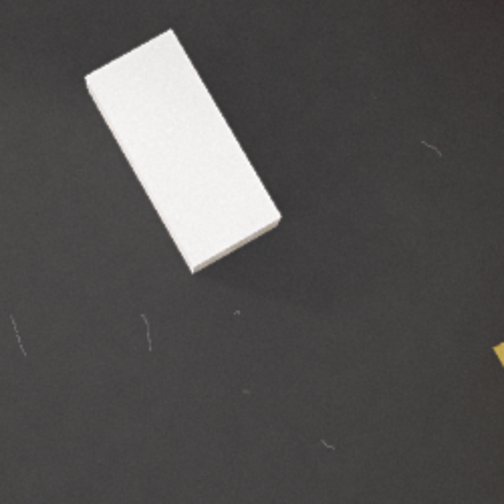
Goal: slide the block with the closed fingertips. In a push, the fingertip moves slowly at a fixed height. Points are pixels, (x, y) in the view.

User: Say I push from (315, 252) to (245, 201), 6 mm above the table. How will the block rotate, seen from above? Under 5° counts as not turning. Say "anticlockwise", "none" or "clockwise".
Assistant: none
